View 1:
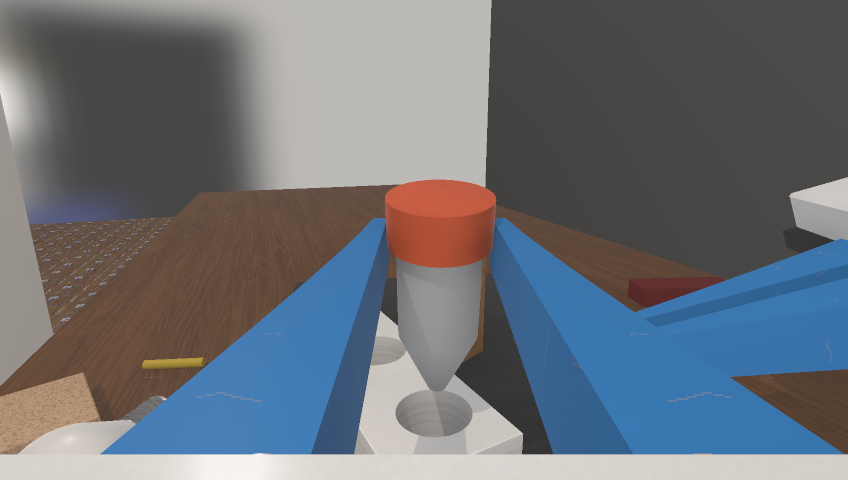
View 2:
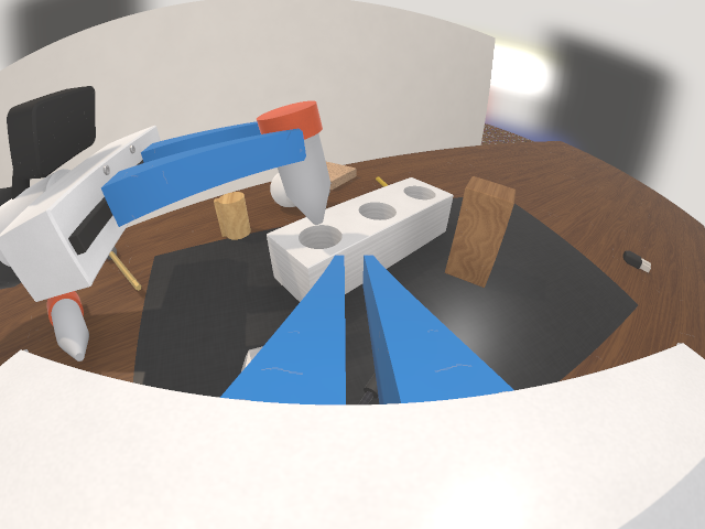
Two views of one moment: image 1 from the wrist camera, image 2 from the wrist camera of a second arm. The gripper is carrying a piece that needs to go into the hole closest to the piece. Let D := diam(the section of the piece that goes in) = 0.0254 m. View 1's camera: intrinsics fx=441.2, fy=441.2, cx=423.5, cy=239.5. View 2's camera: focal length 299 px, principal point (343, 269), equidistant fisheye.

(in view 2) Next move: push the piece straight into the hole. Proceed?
No. Swing the piece's rear end 11° right, pivoting on its lower end. Shift the piece 1 mm right and 1 mm farther from the camera. Then push it straight in.
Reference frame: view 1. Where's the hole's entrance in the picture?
(433, 411)
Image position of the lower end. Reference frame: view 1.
(436, 384)
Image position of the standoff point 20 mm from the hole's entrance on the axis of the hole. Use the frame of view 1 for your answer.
(434, 359)
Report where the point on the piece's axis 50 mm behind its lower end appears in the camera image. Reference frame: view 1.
(439, 254)
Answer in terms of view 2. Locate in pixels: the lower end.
(318, 221)
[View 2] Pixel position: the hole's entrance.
(320, 236)
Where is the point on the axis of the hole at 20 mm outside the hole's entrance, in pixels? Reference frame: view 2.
(318, 207)
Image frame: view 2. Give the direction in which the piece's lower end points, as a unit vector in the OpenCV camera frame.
[0.19, 0.73, 0.66]
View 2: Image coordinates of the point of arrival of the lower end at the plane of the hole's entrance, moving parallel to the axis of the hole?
(318, 237)
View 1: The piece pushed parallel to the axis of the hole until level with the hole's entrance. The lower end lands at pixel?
(436, 413)
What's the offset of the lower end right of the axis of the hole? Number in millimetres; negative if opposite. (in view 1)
1
